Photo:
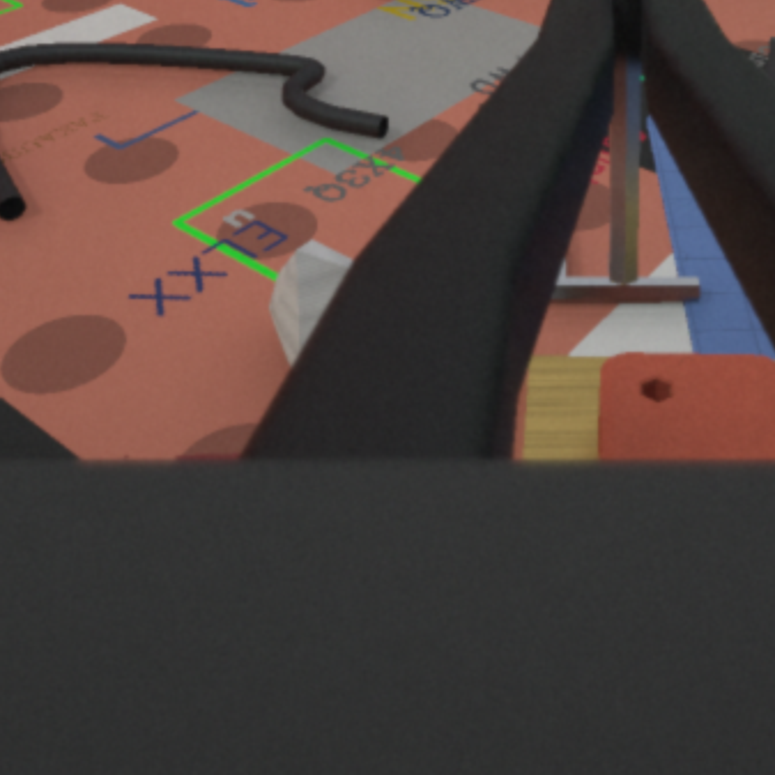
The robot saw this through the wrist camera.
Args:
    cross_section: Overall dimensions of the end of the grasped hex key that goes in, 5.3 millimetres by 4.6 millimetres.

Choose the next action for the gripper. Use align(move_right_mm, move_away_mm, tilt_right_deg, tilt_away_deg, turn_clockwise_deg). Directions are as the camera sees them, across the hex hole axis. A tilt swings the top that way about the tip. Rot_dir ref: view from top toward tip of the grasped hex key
align(6.7, -3.0, 2, -7, 3)
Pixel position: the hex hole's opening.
[657, 388]
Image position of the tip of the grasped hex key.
[623, 278]
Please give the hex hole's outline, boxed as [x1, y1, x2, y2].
[642, 377, 672, 399]
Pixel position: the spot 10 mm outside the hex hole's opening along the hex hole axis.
[660, 341]
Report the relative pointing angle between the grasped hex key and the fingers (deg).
90 degrees
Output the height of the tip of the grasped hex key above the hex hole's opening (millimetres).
19.8 mm
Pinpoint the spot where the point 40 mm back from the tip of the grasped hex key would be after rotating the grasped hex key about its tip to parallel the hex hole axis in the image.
[633, 60]
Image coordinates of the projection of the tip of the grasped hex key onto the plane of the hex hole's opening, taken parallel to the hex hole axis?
[618, 372]
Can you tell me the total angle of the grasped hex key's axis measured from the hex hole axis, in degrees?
7 degrees
